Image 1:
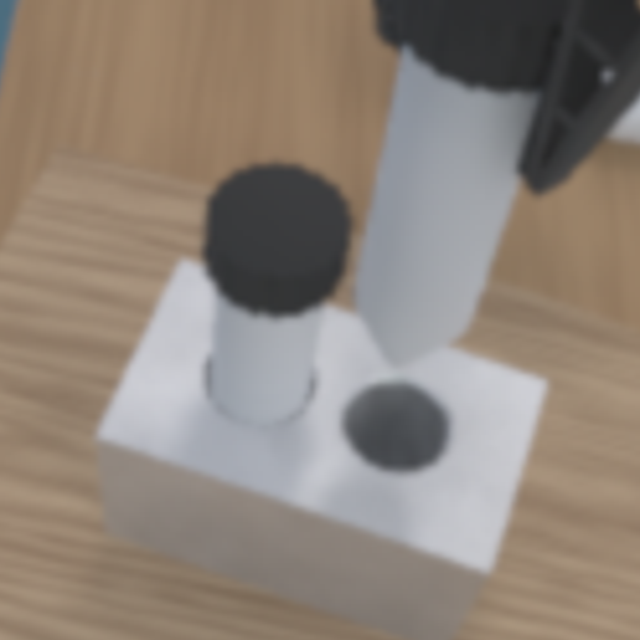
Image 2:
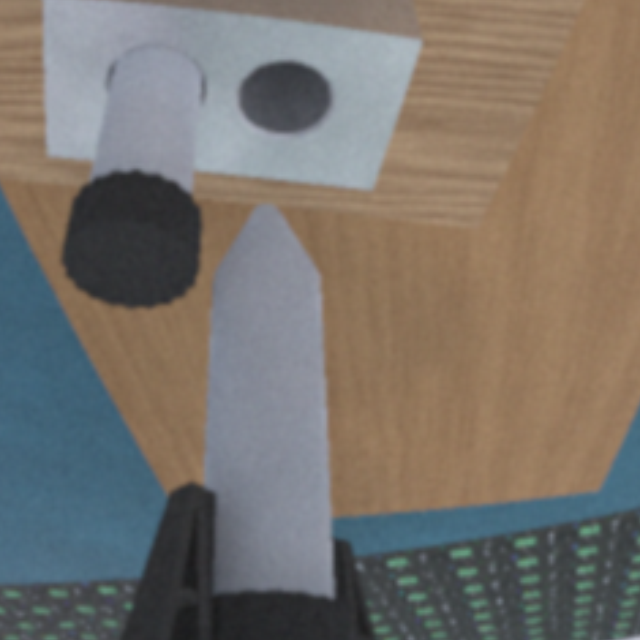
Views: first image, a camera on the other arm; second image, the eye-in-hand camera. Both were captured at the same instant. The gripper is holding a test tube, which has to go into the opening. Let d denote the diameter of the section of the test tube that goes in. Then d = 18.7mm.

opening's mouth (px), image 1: (397, 423)
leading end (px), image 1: (397, 356)
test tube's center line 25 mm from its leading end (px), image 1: (422, 268)
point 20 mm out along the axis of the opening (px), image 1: (415, 367)
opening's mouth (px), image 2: (284, 101)
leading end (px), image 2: (266, 212)
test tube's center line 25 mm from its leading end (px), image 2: (266, 320)
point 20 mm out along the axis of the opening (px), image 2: (286, 166)
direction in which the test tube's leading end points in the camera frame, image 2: [0.00, -0.77, 0.64]
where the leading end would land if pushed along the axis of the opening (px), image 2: (266, 115)
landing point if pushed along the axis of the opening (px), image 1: (374, 437)

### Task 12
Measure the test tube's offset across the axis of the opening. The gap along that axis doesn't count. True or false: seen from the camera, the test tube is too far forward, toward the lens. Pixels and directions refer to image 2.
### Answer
False

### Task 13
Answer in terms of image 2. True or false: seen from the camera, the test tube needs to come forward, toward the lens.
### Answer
True

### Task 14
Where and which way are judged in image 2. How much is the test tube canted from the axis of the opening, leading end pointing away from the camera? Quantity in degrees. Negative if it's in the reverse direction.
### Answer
0

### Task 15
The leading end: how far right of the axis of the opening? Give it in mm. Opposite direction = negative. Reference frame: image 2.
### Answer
-3.9
